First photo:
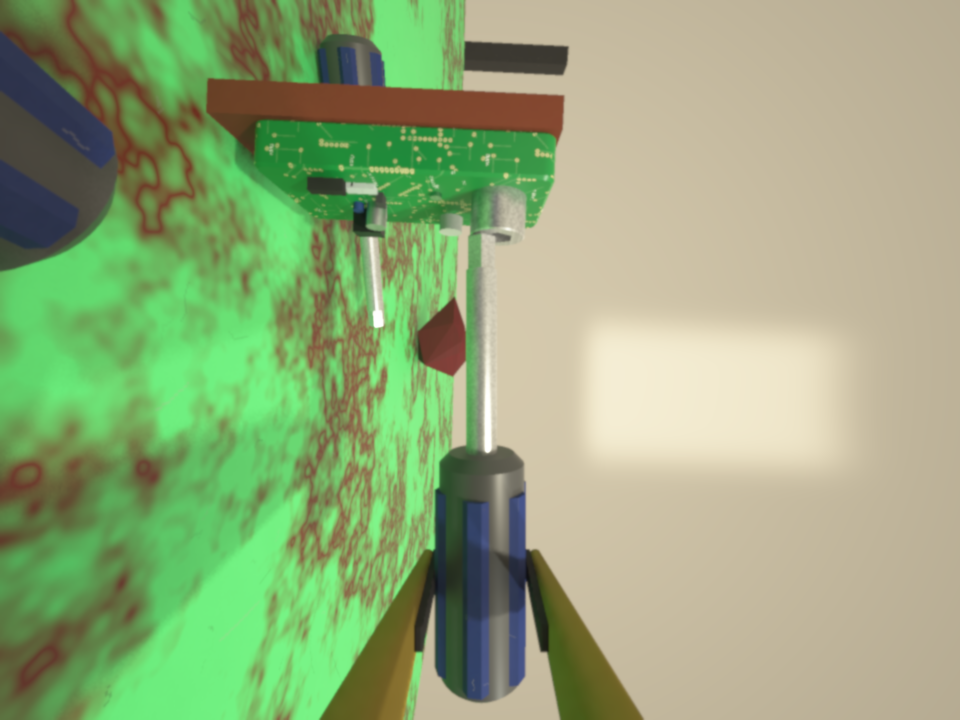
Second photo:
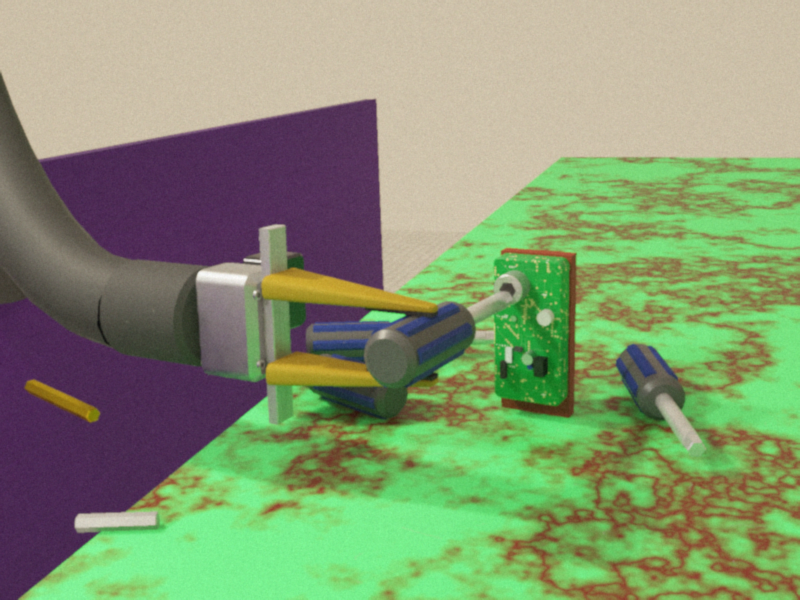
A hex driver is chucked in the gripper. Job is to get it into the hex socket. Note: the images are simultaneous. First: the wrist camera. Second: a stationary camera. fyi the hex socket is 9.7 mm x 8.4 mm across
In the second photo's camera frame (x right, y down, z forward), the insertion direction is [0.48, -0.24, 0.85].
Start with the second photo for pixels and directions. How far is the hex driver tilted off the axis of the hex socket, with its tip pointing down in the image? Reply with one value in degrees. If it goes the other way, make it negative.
3

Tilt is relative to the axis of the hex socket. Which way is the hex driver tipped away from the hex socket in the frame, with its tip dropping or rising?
dropping

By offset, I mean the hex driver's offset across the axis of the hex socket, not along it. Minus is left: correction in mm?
0.9 mm

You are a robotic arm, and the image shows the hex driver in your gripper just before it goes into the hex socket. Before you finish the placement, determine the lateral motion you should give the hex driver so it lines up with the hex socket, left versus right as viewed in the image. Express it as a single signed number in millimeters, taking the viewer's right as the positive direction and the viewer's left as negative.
+0.9 mm

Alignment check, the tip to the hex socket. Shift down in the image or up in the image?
up

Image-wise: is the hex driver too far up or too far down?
Too far down

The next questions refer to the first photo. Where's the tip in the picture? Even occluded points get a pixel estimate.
[481, 237]

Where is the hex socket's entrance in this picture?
[497, 237]

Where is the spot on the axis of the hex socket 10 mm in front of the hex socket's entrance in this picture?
[495, 271]

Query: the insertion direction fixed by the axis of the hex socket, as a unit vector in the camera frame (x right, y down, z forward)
[0.04, -1.00, 0.00]

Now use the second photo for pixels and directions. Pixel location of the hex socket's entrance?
[507, 290]

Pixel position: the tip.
[505, 298]

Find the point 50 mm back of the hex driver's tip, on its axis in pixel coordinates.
[466, 319]

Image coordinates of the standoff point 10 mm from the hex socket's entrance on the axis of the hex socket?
[500, 294]

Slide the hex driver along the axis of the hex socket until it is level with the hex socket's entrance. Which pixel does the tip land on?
[505, 298]

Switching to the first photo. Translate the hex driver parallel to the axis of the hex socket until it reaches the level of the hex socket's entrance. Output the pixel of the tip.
[481, 235]
